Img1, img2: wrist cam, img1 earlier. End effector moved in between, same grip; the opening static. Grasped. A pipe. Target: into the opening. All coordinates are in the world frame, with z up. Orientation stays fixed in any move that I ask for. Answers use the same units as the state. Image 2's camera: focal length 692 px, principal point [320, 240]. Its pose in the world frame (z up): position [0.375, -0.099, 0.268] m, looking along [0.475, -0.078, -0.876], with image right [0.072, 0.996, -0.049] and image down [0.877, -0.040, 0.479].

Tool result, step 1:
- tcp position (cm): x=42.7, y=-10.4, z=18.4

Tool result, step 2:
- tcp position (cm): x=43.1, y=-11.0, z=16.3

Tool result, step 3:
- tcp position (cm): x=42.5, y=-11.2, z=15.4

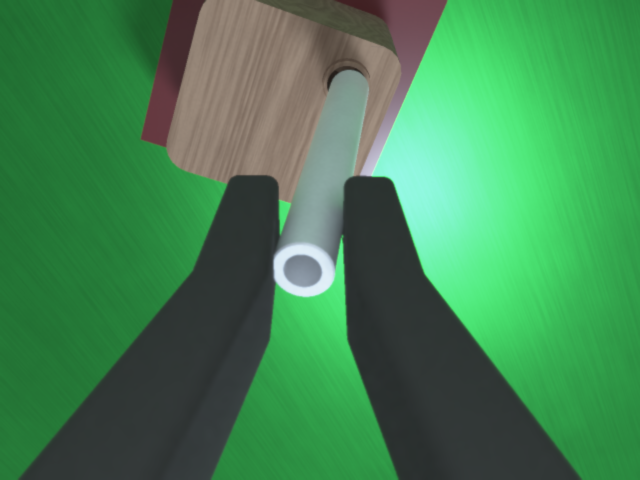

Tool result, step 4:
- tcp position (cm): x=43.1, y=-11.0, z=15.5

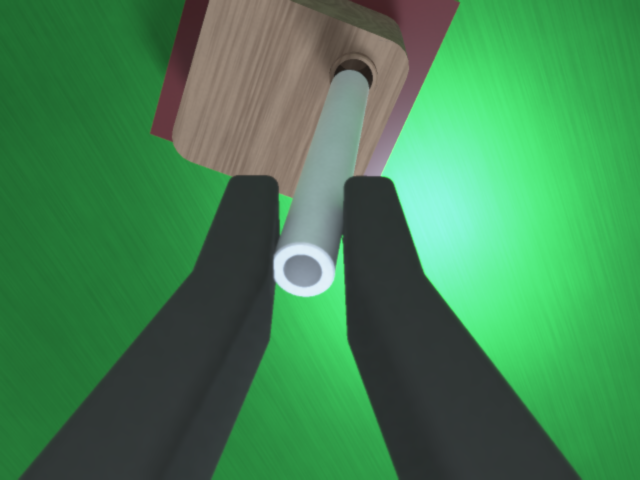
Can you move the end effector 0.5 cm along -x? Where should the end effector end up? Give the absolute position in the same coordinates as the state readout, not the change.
x=42.6, y=-11.0, z=15.5
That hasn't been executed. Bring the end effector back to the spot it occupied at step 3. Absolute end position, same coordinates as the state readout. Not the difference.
x=42.5, y=-11.2, z=15.4
